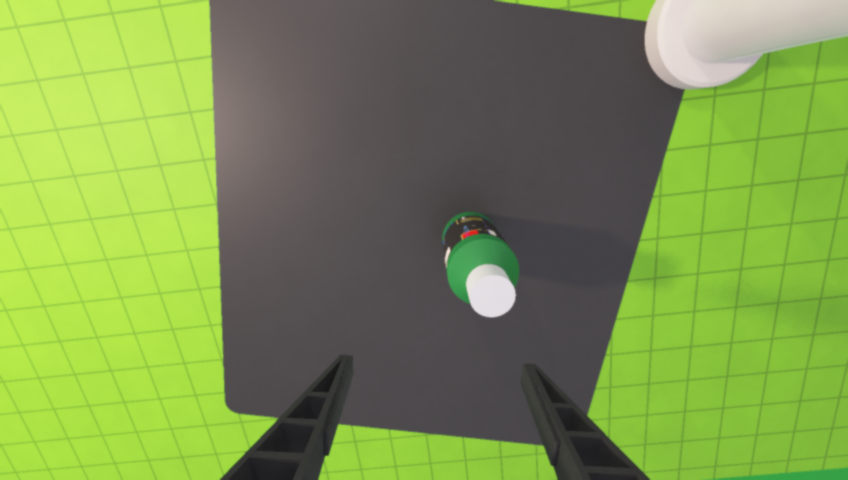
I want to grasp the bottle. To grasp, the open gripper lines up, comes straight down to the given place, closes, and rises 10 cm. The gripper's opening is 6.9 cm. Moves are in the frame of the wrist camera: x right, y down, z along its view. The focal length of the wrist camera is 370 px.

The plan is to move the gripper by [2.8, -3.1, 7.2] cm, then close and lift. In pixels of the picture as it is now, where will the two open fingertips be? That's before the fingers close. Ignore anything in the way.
[421, 273] and [535, 279]

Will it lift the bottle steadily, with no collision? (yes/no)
no

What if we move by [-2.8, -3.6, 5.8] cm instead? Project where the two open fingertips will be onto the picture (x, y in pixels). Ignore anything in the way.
[324, 267] and [445, 273]

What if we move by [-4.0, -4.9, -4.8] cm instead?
[179, 247] and [424, 258]

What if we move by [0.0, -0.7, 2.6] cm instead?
[363, 333] and [507, 339]

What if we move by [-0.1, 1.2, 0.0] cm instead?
[351, 393] and [520, 401]
